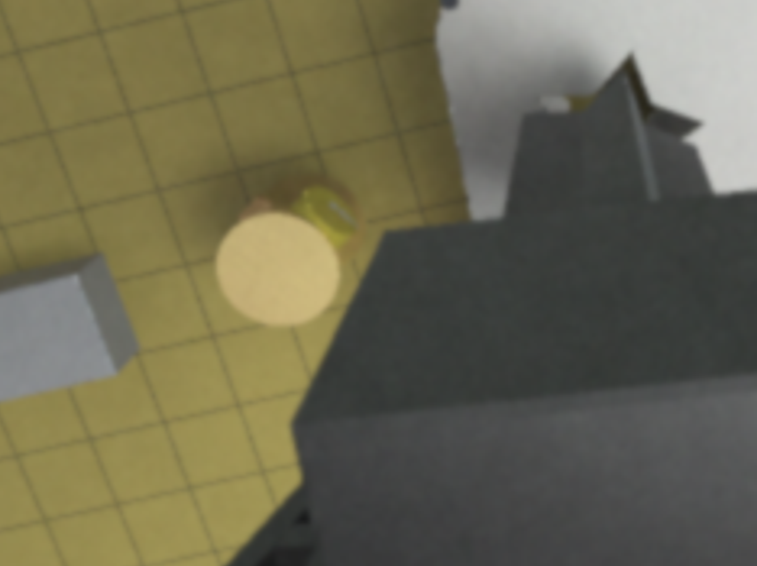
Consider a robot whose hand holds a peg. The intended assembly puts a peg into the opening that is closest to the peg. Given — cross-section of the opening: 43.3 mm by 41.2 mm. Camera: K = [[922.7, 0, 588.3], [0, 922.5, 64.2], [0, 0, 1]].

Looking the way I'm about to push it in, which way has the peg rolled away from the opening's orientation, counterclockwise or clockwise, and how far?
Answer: Clockwise, 2°.

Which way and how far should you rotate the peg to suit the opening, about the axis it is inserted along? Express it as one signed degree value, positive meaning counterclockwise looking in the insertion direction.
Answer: +2°

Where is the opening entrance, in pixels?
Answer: [616, 136]

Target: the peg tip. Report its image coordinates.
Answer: [604, 155]

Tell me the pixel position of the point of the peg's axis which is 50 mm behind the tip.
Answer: [611, 245]

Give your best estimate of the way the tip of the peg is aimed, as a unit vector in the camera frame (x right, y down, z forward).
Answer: [-0.01, -0.24, 0.97]

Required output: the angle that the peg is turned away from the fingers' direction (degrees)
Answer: 1 degree

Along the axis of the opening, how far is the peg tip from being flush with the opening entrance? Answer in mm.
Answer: Can't tell exactly at this size: roughly 1 to 26 mm. A closer look would settle it.

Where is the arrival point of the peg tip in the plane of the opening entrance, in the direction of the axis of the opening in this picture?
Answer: [603, 139]

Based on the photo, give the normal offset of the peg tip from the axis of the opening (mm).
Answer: 4 mm
